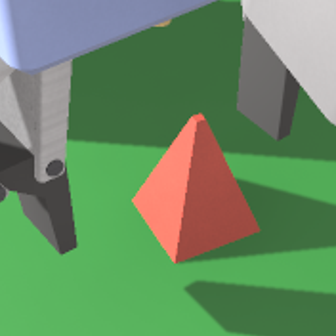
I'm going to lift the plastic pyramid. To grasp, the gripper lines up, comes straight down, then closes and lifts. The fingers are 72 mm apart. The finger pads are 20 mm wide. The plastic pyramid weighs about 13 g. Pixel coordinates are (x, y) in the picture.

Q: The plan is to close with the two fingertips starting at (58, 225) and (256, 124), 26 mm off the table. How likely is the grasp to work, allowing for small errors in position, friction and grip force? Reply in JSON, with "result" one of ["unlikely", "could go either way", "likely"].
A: {"result": "likely"}
